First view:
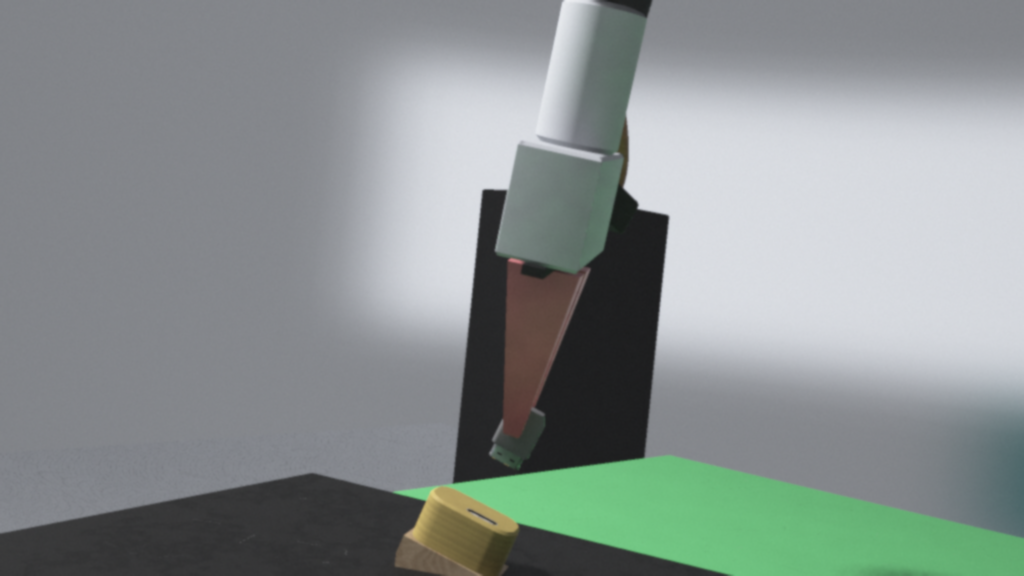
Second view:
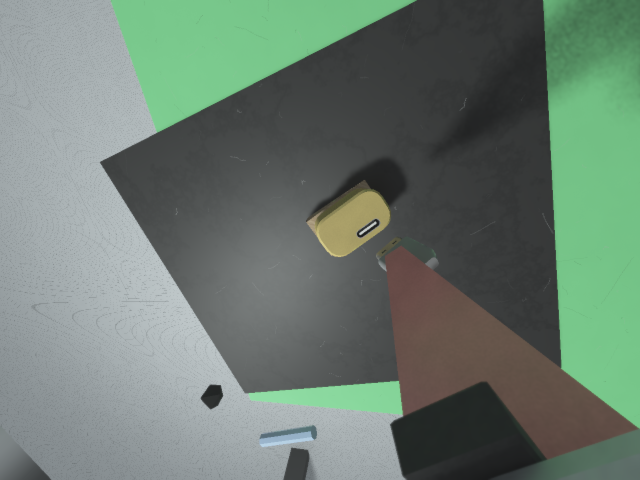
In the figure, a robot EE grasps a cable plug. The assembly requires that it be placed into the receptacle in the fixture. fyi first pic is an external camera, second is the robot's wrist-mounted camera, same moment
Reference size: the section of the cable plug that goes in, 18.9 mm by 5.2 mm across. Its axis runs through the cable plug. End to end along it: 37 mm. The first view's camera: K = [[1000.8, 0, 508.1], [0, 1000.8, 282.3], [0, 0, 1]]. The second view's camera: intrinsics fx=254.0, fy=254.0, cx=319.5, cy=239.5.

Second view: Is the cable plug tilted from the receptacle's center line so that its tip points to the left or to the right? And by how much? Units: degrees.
left, 8°
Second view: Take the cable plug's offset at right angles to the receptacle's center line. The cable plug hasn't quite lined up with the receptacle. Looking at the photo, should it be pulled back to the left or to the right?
It should be pulled back to the left.
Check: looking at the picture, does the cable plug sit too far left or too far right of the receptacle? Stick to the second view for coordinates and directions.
Too far right
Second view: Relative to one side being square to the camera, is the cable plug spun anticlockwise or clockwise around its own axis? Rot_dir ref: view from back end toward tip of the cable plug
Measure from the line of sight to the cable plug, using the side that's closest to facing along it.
clockwise
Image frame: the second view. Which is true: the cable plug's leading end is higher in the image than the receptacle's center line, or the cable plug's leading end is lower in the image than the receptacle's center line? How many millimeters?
lower, 5 mm
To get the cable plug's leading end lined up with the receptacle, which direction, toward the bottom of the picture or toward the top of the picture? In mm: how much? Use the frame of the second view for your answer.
up, 5 mm
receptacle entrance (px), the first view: (482, 517)
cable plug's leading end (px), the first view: (503, 461)
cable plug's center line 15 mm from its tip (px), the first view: (514, 440)
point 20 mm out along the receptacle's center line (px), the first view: (495, 486)
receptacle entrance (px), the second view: (368, 228)
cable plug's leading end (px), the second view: (388, 247)
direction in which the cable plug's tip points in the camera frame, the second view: [-0.21, -0.28, 0.94]
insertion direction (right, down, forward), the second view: [-0.08, -0.22, 0.97]
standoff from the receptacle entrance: 37 mm
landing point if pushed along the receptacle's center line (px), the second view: (371, 235)
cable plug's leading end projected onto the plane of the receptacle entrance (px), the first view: (478, 518)
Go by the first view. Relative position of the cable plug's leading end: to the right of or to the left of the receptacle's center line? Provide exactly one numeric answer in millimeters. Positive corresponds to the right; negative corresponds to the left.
-2
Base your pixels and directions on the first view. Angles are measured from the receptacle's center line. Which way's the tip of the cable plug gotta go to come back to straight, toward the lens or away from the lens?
Toward
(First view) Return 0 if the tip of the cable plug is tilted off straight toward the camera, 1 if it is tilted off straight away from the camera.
1
